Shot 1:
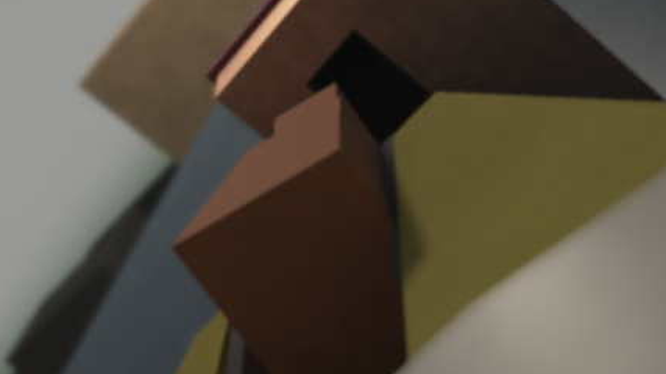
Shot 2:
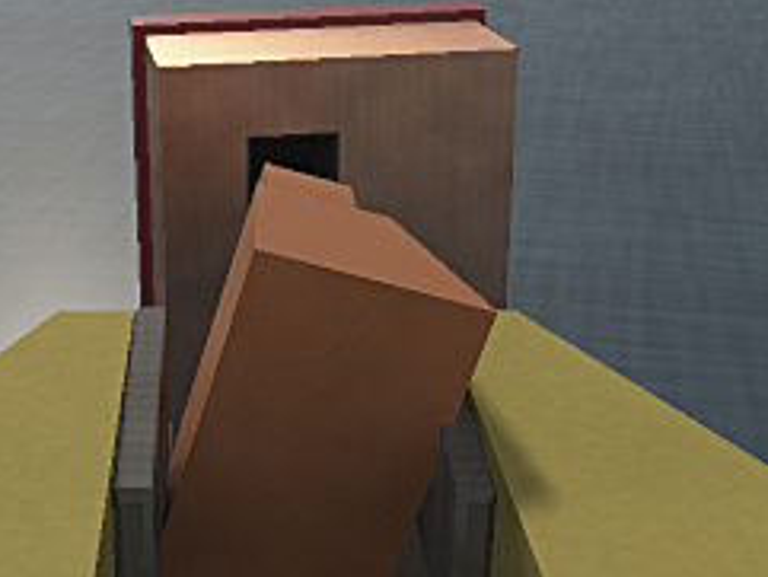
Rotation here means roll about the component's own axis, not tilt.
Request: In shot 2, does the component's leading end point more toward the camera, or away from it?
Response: Away

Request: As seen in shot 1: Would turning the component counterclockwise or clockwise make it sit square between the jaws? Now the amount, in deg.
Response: Counterclockwise, 16 degrees

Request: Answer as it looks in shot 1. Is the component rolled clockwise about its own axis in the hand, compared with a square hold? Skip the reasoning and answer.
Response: Yes

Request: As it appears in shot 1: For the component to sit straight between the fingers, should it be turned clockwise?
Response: No

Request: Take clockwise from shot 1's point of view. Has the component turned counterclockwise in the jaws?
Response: No

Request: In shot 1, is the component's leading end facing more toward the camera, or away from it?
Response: Away
